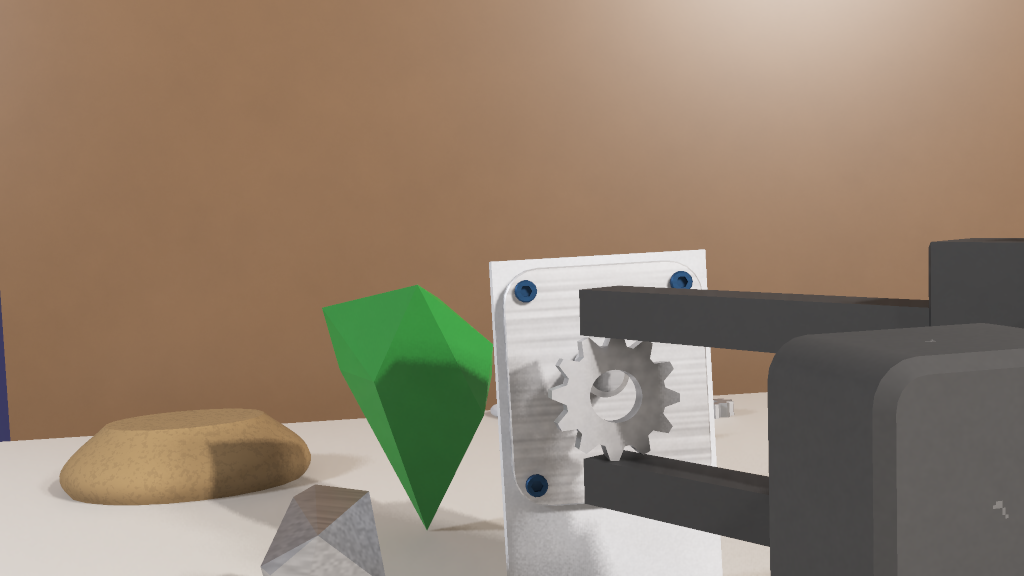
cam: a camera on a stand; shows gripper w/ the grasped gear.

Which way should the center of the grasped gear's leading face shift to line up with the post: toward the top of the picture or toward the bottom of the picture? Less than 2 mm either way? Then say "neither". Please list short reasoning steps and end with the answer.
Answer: Leading end at (610, 394), post at (606, 374)
Gap along the axis ≈ 12.3 mm
Pushed straight on, it lands at (601, 388)
Its miss has a component of 14.8 px toward the bottom of the picture
Scale that way ≈ 4.33 px/mm
Offset = 14.8 / 4.33 = 3.4 mm
Answer: up

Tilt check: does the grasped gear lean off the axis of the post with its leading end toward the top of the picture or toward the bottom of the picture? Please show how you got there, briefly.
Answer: Leading end at (610, 394)
10 mm back along its center line: (618, 396)
If it were straight, that would be at (618, 399)
The difference has a component of 2.6 px toward the top of the picture
At about 4.69 px/mm, that's 2.6 / 4.69 = 0.6 mm
Its rear end leans asin(0.6 / 10) = 3° that way, so its leading end points toward the bottom of the picture
Answer: down

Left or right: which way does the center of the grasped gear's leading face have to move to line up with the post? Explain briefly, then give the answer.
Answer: Leading end at (610, 394), post at (606, 374)
Gap along the axis ≈ 12.3 mm
Pushed straight on, it lands at (601, 388)
Its miss has a component of 5.2 px left
Scale that way ≈ 4.29 px/mm
Offset = 5.2 / 4.29 = 1.2 mm
Answer: right

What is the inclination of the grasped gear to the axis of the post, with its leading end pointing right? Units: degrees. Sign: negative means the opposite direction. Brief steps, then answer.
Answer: Leading end at (610, 394)
10 mm back along its center line: (618, 396)
If it were straight, that would be at (618, 399)
The difference has a component of 0.2 px left
At about 4.64 px/mm, that's 0.2 / 4.64 = 0.0 mm
Its rear end leans asin(0.0 / 10) = 0° that way
Answer: 0

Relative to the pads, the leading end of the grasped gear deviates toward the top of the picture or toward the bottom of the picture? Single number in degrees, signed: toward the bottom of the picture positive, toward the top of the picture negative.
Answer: 6

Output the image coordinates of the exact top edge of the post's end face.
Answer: (606, 356)

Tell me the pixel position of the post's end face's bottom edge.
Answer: (606, 391)

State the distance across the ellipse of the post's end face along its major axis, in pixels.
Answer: 36

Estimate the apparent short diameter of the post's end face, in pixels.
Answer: 35

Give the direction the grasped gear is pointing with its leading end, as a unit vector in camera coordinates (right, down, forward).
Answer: [-0.09, 0.04, 1.00]

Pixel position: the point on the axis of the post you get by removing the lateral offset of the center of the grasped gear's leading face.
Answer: (616, 379)

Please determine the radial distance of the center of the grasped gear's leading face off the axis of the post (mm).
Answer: 3.6
